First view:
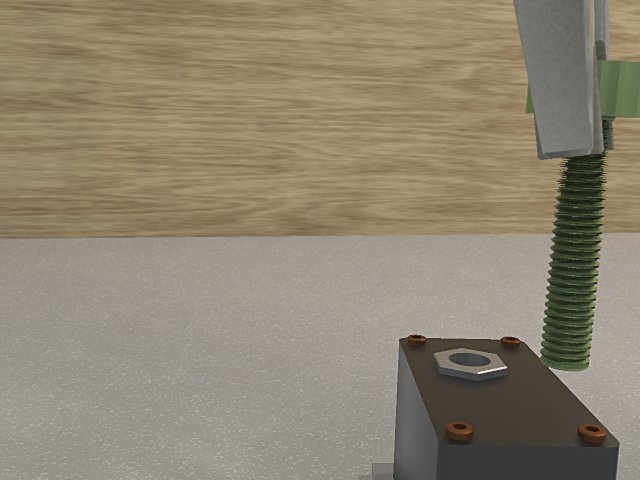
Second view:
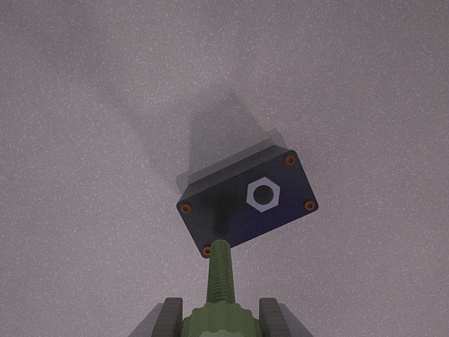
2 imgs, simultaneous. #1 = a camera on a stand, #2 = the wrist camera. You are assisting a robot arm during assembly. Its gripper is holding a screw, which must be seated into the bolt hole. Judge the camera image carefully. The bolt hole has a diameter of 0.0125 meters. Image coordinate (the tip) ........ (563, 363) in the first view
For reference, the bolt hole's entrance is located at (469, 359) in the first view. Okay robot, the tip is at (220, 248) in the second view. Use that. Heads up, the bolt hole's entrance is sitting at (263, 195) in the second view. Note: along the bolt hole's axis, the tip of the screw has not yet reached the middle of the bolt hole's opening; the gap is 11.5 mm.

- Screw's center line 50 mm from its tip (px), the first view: (584, 159)
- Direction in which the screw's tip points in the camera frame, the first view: [-0.04, 0.99, 0.16]
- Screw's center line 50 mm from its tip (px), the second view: (220, 314)
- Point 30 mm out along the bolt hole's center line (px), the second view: (273, 211)
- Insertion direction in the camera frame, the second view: [0.00, -0.16, 0.99]
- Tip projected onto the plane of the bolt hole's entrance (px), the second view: (220, 239)
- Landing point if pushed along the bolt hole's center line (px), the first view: (560, 408)
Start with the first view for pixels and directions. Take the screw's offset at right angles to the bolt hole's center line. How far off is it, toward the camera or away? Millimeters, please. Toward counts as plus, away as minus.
+30.2 mm
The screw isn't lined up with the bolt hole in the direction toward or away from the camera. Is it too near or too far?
Too near
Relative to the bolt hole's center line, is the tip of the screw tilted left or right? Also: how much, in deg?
Left, 1°
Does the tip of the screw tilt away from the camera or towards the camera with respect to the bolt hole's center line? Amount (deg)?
0°
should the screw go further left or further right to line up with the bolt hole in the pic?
further left
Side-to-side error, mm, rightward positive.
24.5 mm
